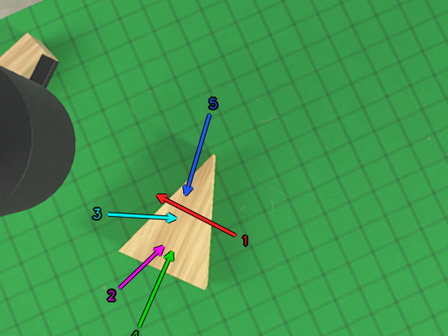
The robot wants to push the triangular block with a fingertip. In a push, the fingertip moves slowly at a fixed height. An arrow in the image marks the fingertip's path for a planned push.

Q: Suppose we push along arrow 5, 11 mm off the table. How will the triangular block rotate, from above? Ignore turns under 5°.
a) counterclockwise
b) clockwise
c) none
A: b
